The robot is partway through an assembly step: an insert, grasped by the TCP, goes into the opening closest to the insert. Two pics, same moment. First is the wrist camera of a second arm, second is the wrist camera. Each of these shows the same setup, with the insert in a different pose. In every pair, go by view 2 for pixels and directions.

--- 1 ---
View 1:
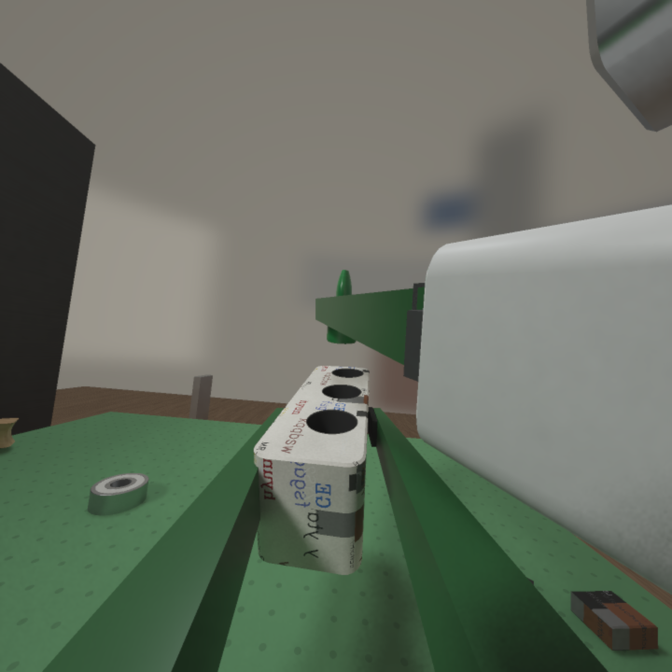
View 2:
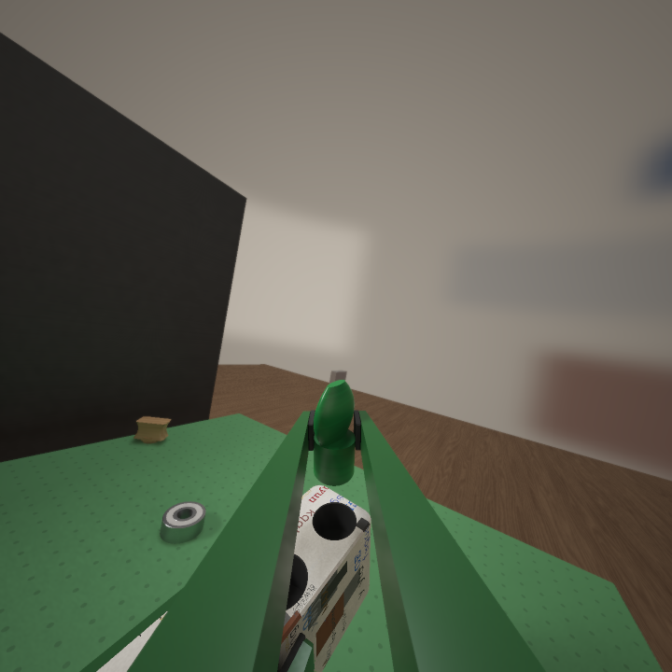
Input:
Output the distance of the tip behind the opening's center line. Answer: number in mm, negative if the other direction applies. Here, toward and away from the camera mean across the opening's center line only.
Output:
+7.8

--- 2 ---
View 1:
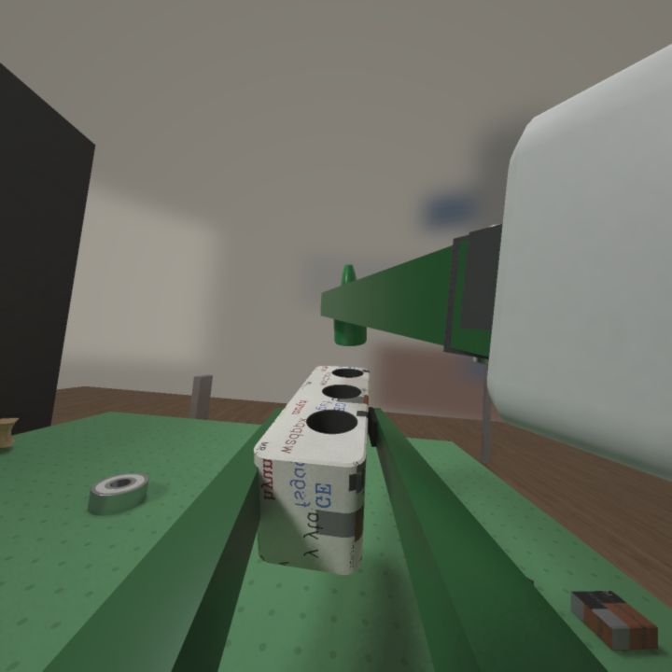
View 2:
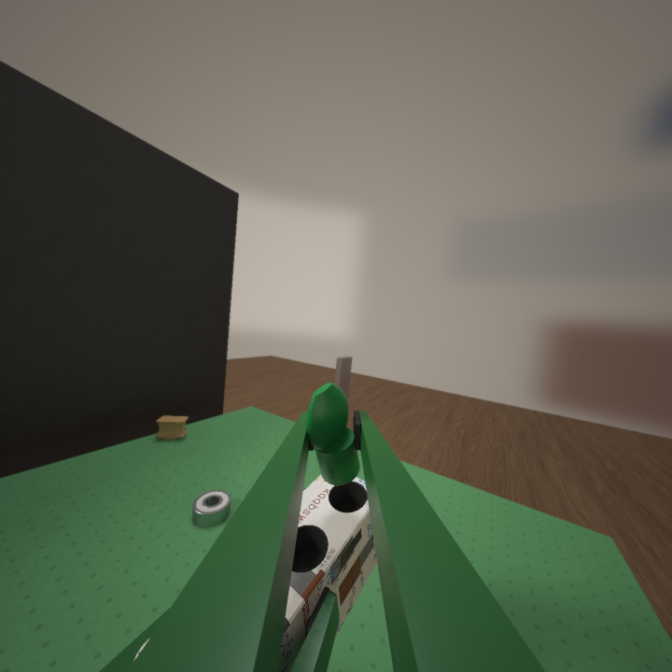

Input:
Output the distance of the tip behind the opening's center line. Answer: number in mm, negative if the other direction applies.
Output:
-6.0
